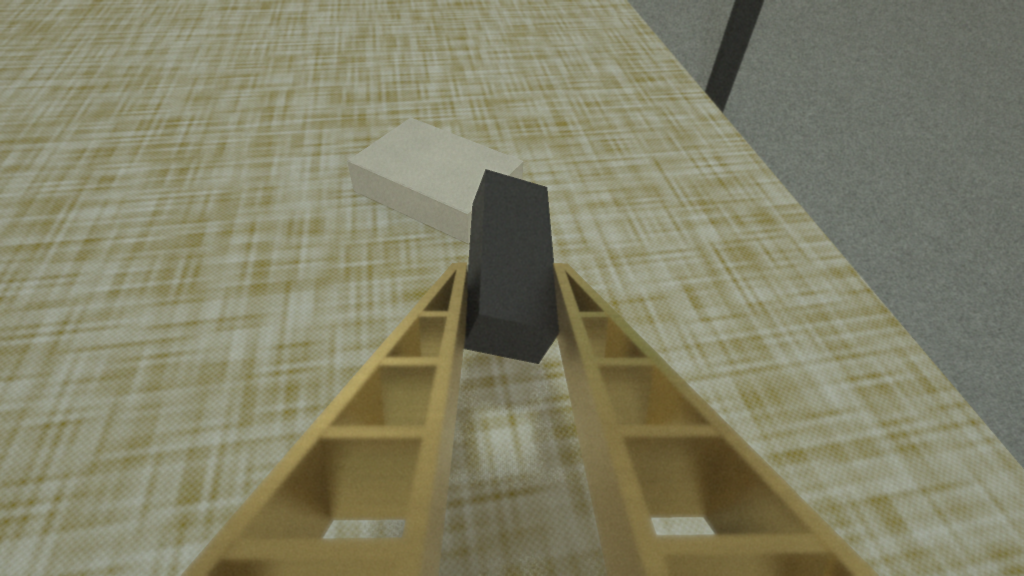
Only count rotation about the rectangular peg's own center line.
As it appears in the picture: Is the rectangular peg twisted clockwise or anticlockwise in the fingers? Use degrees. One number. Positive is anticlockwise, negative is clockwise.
-18
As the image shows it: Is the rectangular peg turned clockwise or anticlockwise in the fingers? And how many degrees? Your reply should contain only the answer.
clockwise, 18°
